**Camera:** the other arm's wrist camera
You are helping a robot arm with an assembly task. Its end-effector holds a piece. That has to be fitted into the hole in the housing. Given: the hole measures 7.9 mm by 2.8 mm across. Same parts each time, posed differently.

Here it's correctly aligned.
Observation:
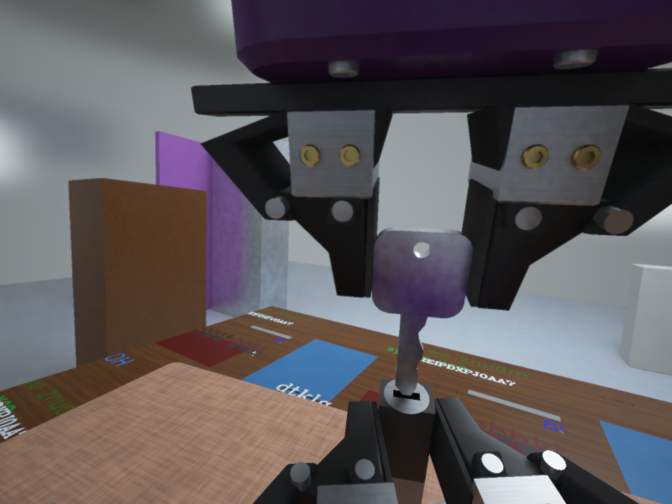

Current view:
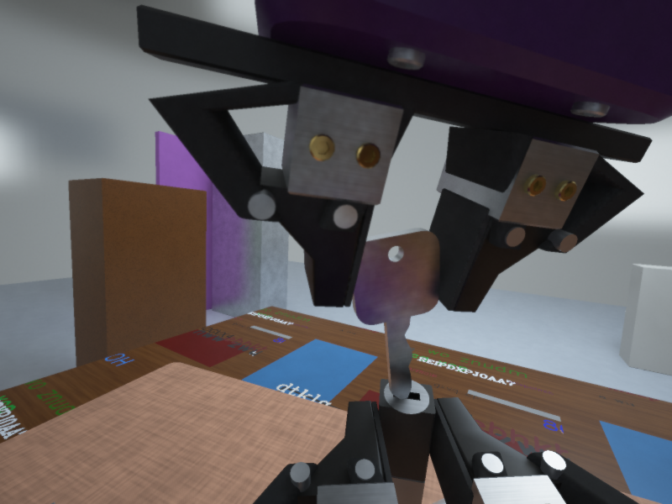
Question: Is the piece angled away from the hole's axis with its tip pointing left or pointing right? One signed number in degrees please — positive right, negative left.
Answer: 7

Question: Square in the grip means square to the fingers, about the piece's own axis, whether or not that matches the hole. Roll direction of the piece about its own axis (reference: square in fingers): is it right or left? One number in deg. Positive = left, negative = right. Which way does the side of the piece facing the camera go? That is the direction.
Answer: 1
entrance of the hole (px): (406, 395)
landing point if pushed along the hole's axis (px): (402, 396)

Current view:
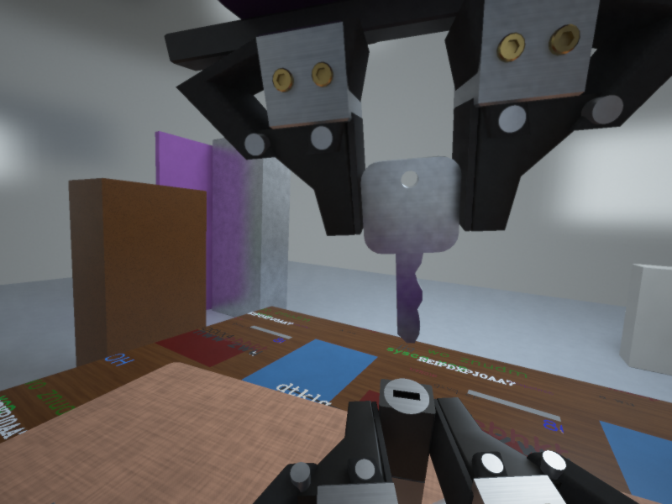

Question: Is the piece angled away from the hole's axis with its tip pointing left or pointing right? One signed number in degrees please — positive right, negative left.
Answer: 5

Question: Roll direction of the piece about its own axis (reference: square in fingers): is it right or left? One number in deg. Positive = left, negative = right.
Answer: -2
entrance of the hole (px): (406, 395)
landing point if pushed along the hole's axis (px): (405, 387)

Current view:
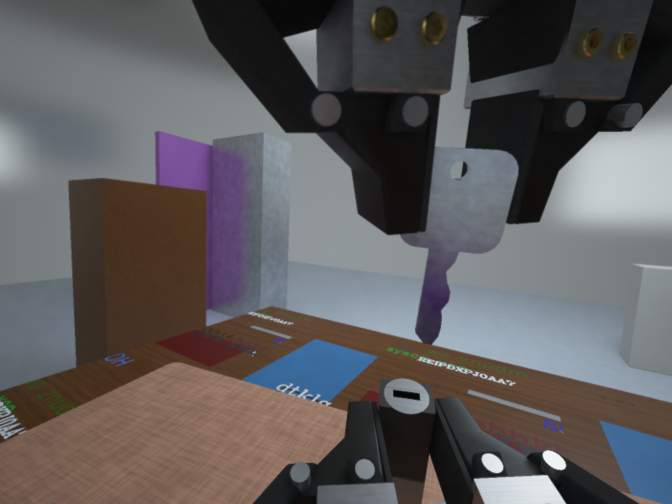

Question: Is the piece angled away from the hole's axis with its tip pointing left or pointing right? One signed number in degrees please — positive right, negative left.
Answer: -3

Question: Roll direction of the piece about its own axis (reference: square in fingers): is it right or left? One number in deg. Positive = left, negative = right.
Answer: 28
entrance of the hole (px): (406, 395)
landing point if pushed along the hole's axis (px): (420, 396)

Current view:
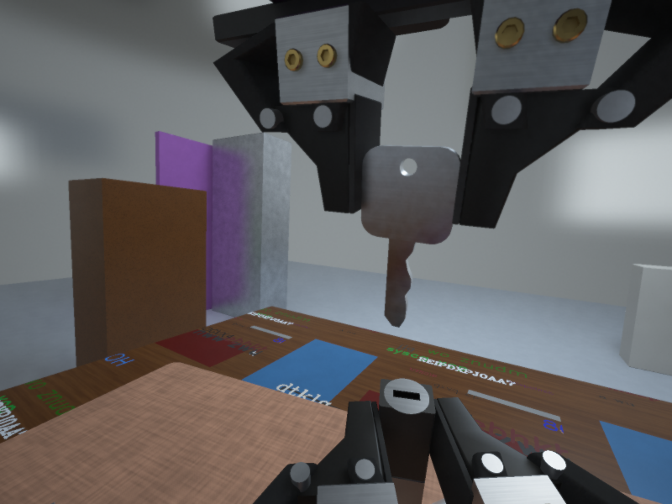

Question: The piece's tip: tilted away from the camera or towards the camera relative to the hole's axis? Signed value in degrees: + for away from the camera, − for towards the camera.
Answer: 3

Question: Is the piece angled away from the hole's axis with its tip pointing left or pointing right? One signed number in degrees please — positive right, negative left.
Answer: 0

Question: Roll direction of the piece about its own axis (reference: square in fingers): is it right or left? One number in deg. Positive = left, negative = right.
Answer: 0
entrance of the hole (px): (406, 395)
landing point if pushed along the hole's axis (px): (392, 377)

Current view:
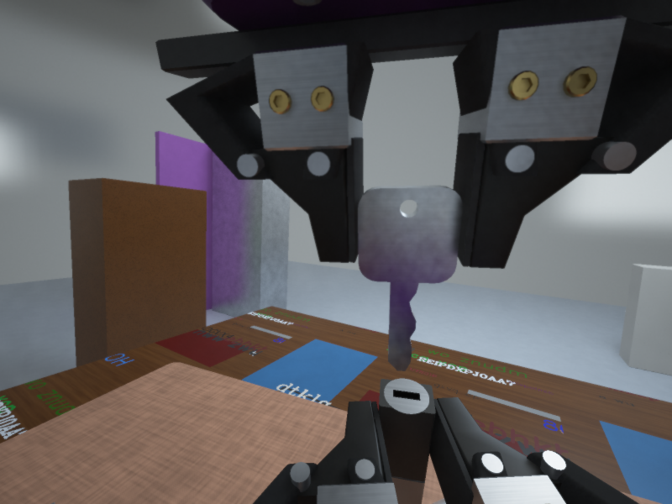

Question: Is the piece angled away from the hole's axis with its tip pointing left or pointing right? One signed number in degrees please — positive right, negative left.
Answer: 2

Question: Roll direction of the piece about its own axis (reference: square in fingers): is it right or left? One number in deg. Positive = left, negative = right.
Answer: -2
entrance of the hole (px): (406, 395)
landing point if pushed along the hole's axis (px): (398, 399)
